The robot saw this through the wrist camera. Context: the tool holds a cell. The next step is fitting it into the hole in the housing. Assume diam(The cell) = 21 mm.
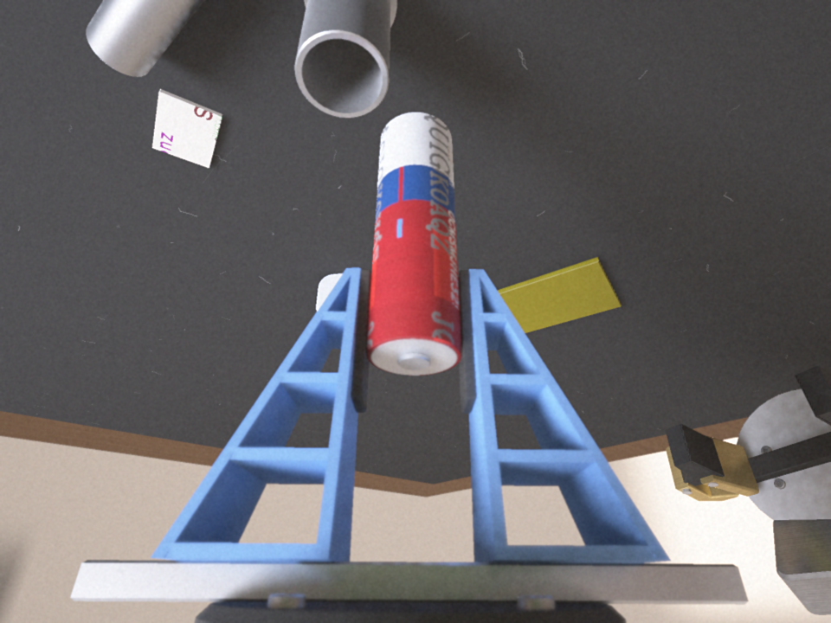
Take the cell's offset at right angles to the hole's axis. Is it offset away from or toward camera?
Away
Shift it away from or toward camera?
Toward
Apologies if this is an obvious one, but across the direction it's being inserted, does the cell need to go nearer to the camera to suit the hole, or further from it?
nearer
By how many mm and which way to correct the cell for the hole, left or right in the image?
22.1 mm left
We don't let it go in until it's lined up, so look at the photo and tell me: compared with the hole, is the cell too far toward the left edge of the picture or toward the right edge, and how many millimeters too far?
Toward the right edge, 22.1 mm
